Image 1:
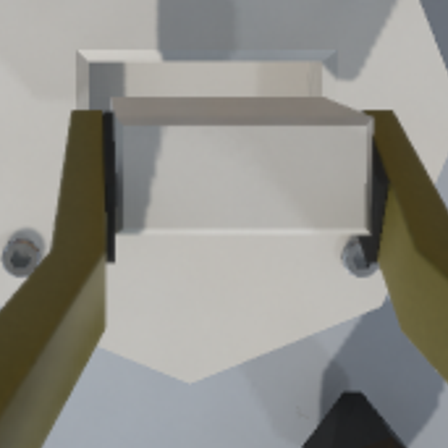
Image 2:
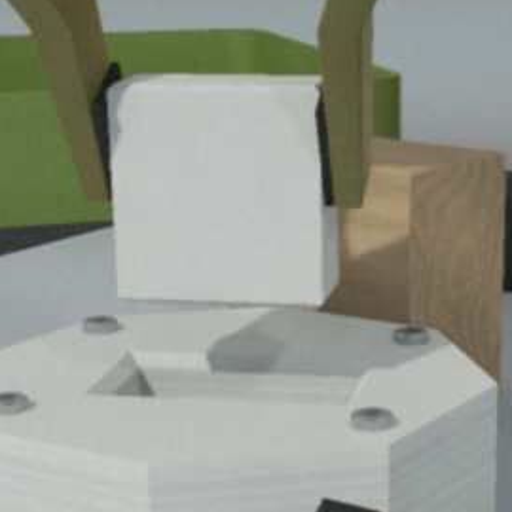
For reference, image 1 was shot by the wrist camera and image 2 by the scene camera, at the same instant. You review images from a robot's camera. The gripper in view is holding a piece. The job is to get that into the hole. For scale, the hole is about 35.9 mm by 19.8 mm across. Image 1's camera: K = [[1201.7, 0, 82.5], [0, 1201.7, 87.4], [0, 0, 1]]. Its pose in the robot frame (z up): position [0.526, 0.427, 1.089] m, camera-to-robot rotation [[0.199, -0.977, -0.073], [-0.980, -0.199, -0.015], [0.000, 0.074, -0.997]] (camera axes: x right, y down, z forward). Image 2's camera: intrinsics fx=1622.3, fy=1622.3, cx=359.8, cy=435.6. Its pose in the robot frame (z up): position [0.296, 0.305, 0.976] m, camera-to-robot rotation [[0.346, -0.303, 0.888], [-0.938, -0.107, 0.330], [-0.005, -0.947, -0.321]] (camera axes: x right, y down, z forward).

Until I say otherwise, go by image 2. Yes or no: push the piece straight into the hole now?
Yes. It's lined up and straight, so guide it straight in.
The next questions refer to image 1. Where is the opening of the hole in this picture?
[206, 127]
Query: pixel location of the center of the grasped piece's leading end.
[215, 144]
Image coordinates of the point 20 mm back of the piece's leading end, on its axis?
[232, 163]
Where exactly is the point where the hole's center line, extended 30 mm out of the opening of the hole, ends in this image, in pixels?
[230, 152]
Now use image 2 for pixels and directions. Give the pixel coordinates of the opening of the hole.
[235, 376]
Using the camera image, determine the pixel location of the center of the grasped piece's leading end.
[230, 295]
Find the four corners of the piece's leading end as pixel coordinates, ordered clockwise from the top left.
[126, 302], [149, 283], [331, 288], [317, 308]
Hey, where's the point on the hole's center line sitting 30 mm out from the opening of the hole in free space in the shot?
[229, 178]
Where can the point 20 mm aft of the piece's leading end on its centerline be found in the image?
[226, 160]
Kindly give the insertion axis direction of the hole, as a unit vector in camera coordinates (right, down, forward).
[0.01, 0.95, 0.32]
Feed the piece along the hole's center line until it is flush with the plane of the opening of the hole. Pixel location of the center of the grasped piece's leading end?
[233, 378]
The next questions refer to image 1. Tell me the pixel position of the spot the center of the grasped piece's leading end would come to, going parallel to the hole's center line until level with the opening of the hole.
[206, 134]
